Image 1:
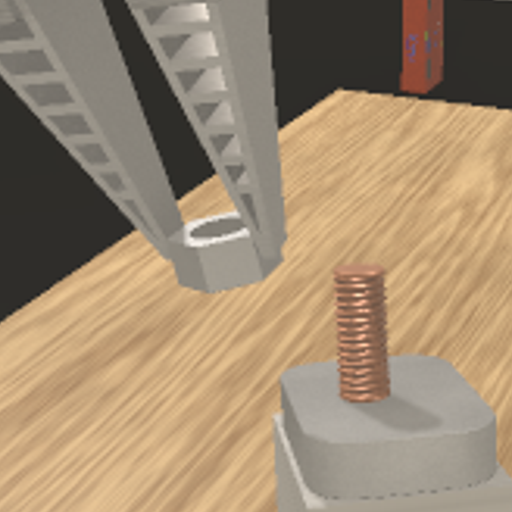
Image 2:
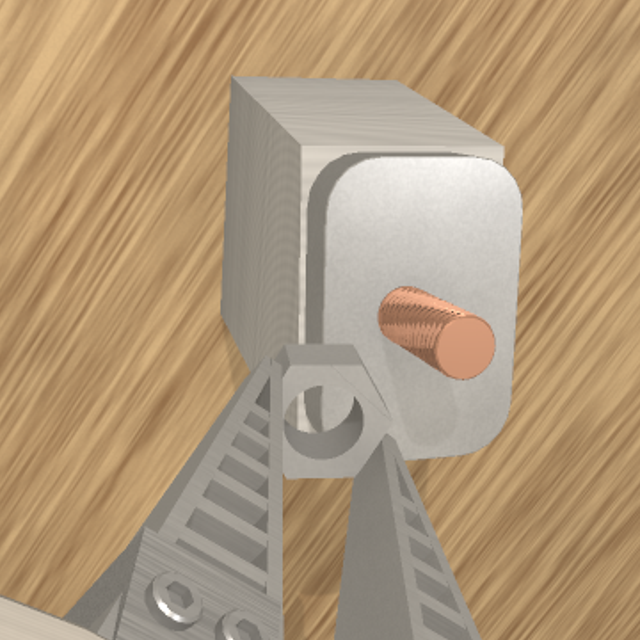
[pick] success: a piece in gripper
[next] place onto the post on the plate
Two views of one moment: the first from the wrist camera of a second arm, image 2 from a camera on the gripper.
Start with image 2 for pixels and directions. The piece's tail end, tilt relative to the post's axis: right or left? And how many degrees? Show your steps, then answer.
Leading end at (316, 397)
10 mm back along its center line: (323, 422)
If it were straight, that would be at (334, 415)
The difference has a component of 10.7 px left
At about 6.12 px/mm, that's 10.7 / 6.12 = 1.7 mm
Its tail end leans asin(1.7 / 10) = 10° that way, so its leading end points right
Answer: left, 10 degrees
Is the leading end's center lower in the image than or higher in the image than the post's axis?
lower
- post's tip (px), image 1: (358, 268)
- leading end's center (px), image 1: (232, 273)
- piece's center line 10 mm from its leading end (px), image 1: (220, 228)
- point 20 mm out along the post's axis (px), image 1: (354, 176)
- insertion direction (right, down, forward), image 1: [0.01, 0.95, 0.31]
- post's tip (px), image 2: (466, 348)
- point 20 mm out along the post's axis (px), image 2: (520, 378)
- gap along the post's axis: 2.1 mm
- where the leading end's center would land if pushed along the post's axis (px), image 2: (312, 394)
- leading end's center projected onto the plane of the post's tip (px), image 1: (232, 283)
